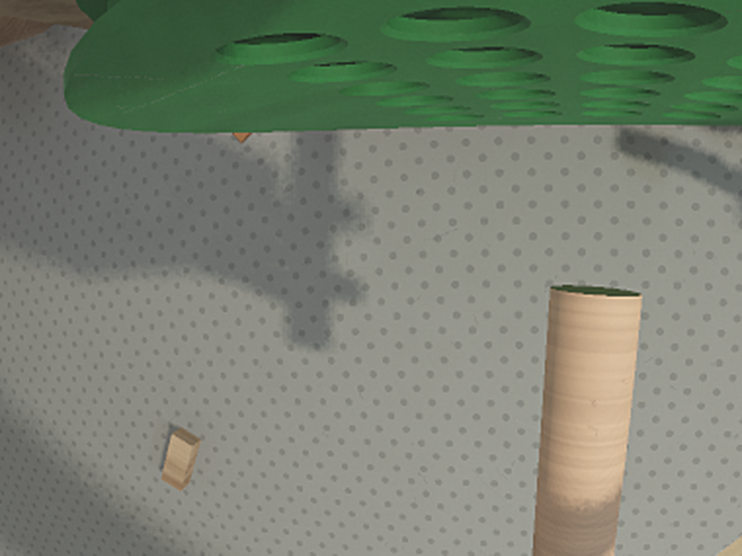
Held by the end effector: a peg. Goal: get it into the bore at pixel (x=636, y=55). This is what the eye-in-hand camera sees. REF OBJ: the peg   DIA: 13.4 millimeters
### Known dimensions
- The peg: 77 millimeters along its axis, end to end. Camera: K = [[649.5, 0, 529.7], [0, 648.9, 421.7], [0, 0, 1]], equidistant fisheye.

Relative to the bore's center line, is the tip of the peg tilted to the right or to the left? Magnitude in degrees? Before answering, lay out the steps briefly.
Tip at (596, 290)
30 mm back along its center line: (579, 482)
If it were straight, that would be at (593, 477)
The difference has a component of 13.4 px to the left
At about 6.3 px/mm, that's 13.4 / 6.3 = 2.1 mm
Its tail end leans asin(2.1 / 30) = 4° that way, so its tip points to the right
Final answer: right, 4 deg
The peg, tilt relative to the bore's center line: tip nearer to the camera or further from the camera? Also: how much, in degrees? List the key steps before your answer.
If it were straight, the peg would be seen about 100° from end-on
It's seen about 95° from end-on
Its tail end leans 100 - 95 = 5° nearer to the camera, so its tip points further from the camera
Final answer: further, 5 deg
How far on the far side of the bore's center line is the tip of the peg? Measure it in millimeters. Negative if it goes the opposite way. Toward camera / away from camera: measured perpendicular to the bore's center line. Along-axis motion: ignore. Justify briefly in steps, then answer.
Tip at (596, 290), bore at (636, 55)
Gap along the axis ≈ 35.3 mm
Pushed straight in, it lands at (593, 48)
Its miss has a component of 7.6 px nearer to the camera
Scale that way ≈ 1.28 px/mm
Offset = 7.6 / 1.28 = 5.9 mm
Final answer: -5.9
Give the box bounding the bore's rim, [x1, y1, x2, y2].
[582, 45, 690, 64]
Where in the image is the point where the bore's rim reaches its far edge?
(635, 64)
